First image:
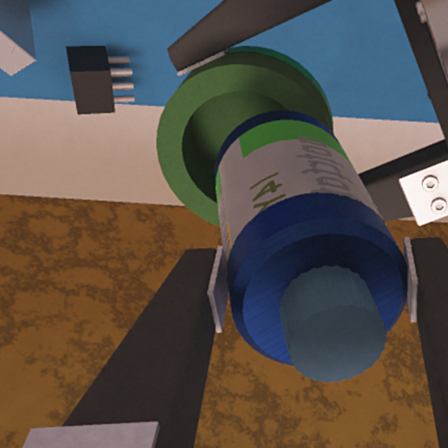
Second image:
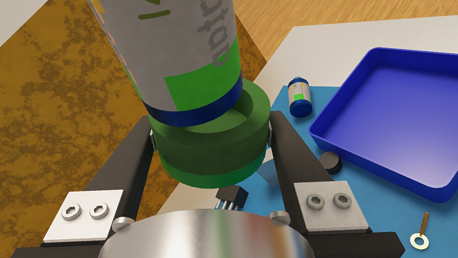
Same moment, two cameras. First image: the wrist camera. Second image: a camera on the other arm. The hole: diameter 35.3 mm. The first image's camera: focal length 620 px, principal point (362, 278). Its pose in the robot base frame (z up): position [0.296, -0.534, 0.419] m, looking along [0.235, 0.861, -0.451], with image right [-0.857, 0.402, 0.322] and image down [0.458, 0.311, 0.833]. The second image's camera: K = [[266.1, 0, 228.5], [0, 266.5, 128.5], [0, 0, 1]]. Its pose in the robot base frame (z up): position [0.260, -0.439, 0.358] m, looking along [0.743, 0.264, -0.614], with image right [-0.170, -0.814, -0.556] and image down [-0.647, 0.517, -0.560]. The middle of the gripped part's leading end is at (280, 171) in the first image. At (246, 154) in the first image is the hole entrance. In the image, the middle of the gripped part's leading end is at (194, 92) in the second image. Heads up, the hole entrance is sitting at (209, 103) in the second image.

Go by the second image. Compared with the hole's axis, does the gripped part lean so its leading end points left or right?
right

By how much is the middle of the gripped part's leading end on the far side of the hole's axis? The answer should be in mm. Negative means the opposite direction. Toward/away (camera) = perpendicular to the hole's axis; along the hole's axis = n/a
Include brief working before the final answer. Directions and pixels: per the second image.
The second image: leading end at (194, 92), hole at (209, 103)
The first image: leading end at (280, 171), hole at (246, 154)
Let g be the gap along the axis, d the offset away from the second image's camera, and s the offset to the right in the second image
s ≈ -5.2 mm
In the second image it looks 4.3 mm out along the axis: 0.81 g + 0.58 d + 0.02 s = 4.3
In the first image it looks 9.7 mm across the axis (right is positive): -0.64 d - 0.77 s = 9.7
Solving: g = 11.8 mm, d = -8.9 mm
=> -8.9

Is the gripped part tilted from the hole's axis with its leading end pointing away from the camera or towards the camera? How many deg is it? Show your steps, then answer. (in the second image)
If it were straight, the gripped part would be seen about 57° from end-on
It's seen about 49° from end-on
Its tail end leans 57 - 49 = 8° towards the camera, so its leading end points away from the camera
=> away, 8°

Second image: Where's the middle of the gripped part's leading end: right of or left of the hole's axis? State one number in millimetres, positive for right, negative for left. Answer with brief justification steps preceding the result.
Leading end at (194, 92), hole at (209, 103)
Gap along the axis ≈ 11.8 mm
Pushed straight in, it lands at (197, 118)
Its miss has a component of 13.3 px left
Scale that way ≈ 2.56 px/mm
Offset = 13.3 / 2.56 = 5.2 mm
=> -5.2
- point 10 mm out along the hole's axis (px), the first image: (242, 168)
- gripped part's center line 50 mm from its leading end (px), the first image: (315, 274)
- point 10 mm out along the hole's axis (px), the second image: (208, 82)
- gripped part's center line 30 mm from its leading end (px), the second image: (167, 8)
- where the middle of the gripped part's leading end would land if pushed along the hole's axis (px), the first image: (283, 155)
